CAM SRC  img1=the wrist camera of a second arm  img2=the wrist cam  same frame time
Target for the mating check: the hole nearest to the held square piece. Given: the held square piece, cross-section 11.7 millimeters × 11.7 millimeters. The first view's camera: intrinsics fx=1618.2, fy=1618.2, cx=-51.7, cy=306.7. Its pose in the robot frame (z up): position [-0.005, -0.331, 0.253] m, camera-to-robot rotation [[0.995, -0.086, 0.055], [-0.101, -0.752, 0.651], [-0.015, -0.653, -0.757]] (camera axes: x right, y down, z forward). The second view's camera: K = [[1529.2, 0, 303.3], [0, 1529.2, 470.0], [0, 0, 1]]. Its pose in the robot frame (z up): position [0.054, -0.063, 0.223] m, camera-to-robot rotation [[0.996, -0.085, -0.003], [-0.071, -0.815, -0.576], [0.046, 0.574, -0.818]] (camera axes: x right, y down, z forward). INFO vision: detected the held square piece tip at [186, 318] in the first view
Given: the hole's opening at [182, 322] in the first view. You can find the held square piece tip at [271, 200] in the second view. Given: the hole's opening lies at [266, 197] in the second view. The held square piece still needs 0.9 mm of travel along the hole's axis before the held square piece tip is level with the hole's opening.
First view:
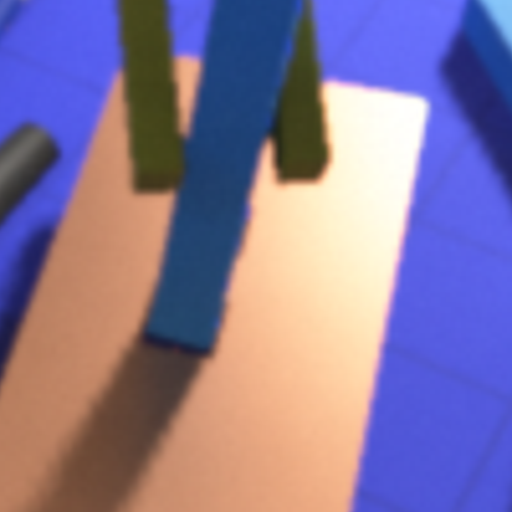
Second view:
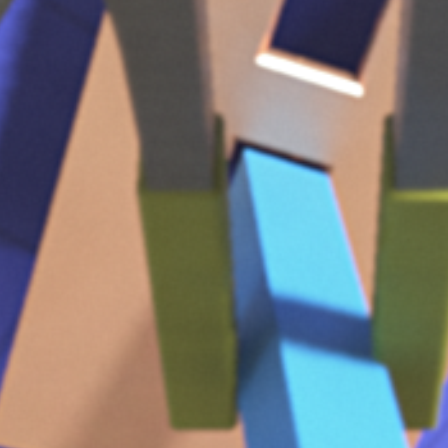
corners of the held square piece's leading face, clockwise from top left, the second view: [247, 152], [322, 177], [294, 247], [220, 224]
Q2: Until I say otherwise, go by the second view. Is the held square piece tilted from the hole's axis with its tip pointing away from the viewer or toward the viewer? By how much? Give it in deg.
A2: away, 1.0 deg
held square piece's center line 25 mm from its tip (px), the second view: [289, 286]
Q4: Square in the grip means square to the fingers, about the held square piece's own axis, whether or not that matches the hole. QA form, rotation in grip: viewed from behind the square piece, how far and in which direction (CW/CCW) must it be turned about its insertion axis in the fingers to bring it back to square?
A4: 21.1° CCW
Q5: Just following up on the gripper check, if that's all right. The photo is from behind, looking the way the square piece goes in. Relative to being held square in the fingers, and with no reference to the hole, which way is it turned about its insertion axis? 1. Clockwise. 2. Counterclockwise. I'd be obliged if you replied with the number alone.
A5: 1
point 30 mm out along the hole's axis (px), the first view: [199, 203]
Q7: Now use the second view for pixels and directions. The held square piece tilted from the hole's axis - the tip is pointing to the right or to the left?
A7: left
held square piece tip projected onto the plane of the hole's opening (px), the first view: [185, 322]
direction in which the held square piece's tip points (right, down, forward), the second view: [-0.10, -0.56, 0.83]
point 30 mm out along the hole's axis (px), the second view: [273, 306]
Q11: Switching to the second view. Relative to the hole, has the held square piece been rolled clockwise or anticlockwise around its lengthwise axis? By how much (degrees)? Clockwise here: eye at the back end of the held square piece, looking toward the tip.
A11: clockwise, 1.9 deg
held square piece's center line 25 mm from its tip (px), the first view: [209, 218]
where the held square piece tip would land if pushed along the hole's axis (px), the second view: [270, 198]
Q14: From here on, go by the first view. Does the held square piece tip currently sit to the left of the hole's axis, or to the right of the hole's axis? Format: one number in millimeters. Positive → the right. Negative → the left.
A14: 0.6
